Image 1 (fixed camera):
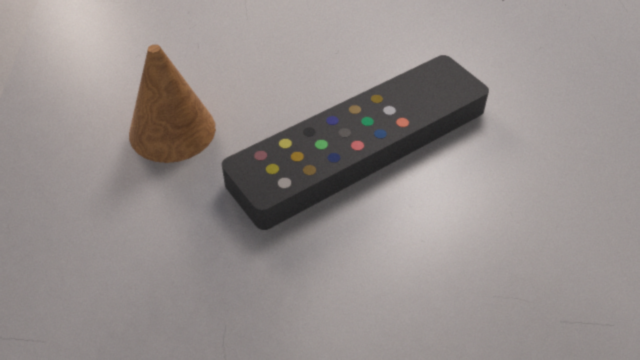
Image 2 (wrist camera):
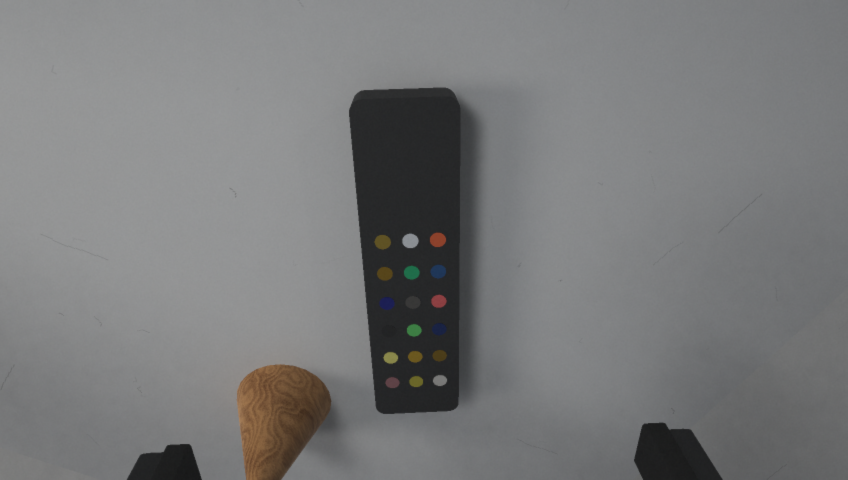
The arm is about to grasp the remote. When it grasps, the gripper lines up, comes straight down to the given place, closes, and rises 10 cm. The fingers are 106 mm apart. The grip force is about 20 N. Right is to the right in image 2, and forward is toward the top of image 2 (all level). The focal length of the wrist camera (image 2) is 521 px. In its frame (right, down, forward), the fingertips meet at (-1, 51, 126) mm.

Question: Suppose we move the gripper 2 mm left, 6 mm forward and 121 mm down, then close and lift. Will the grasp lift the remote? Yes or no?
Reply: Yes
